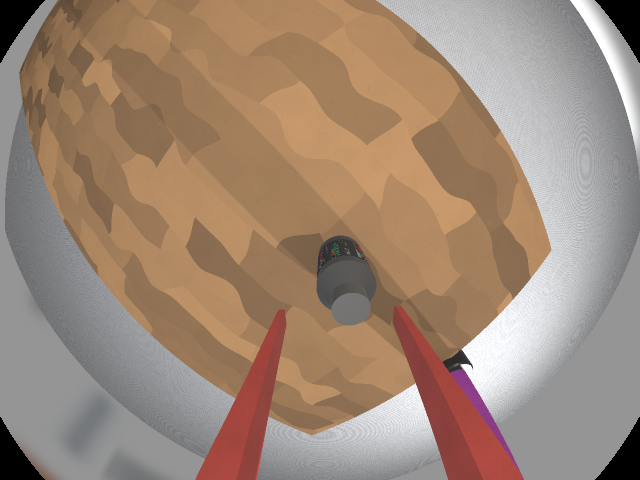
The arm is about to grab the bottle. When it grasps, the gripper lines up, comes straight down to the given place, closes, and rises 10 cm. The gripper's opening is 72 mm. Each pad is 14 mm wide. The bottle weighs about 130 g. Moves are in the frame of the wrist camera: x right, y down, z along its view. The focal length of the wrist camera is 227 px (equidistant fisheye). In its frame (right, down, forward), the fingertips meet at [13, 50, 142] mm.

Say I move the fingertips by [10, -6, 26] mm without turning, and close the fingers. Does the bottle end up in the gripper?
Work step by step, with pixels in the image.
Open fingertips: [303, 298] and [395, 295]
Their height above the table: 93 mm
Way in: clear.
The fingers overlap it by 16 mm from their tips.
Width at the pads: 27 mm
Once gripped, the pads press on it head-on.
Weight: about 130 g
Center of mass: [343, 273], 1 mm horizontally from the middle of where it's gripped
The pads can hold that.
Answer: Yes.

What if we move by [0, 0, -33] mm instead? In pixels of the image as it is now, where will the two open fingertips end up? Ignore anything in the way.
[276, 336] and [411, 331]

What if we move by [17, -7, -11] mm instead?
[310, 313] and [423, 306]

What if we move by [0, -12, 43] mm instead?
[292, 286] and [378, 284]

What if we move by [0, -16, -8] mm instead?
[282, 296] and [398, 293]

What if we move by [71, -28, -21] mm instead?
[404, 278] and [496, 270]

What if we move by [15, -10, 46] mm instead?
[310, 287] and [393, 285]

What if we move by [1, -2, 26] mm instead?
[292, 303] and [384, 301]
